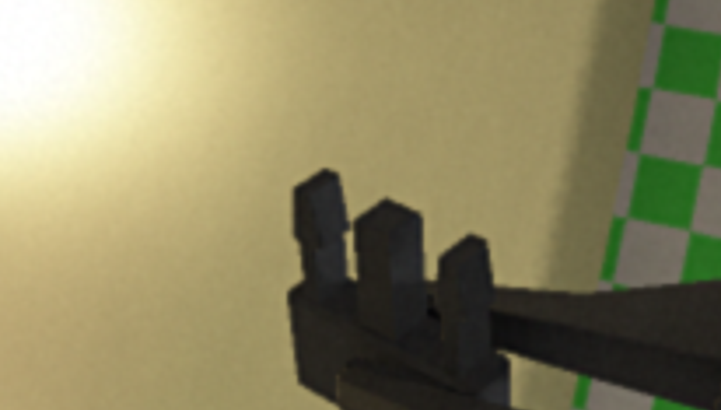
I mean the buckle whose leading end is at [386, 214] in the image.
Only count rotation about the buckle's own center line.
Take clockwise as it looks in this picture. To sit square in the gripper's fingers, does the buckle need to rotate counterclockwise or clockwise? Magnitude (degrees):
16 deg counterclockwise
